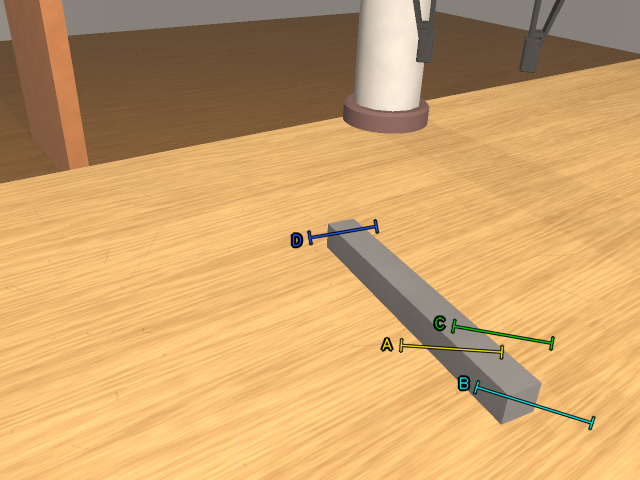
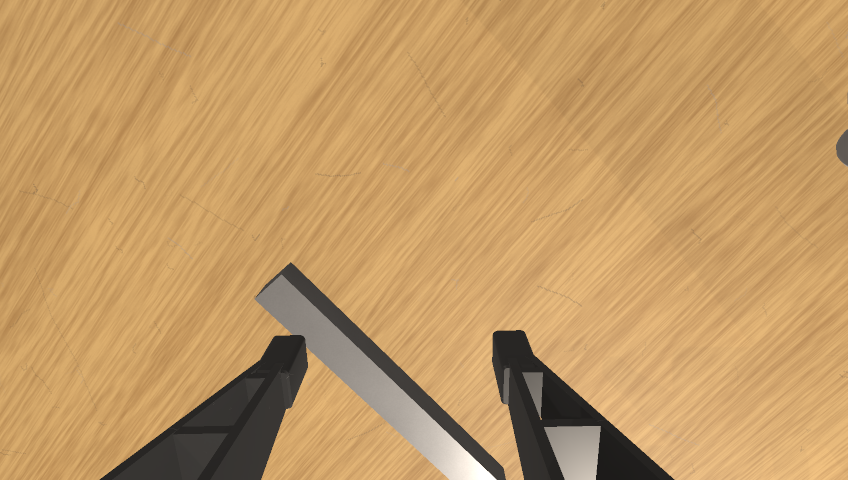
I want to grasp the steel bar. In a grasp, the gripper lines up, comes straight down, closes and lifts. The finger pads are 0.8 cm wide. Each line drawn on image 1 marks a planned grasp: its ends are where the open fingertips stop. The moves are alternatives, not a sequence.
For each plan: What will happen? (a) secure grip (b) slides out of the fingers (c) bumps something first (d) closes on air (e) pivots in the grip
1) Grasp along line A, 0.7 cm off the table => e
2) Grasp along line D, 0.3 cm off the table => d
